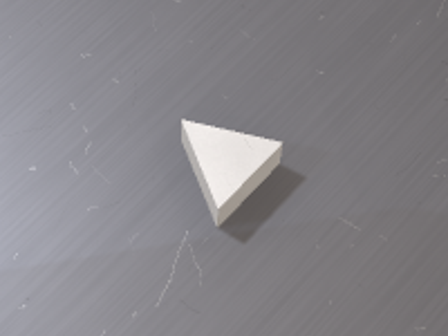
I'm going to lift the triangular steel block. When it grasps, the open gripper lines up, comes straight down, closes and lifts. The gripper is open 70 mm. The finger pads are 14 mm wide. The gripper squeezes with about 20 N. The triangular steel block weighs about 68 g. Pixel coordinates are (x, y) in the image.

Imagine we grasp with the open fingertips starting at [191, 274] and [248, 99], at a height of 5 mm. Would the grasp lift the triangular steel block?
Yes.
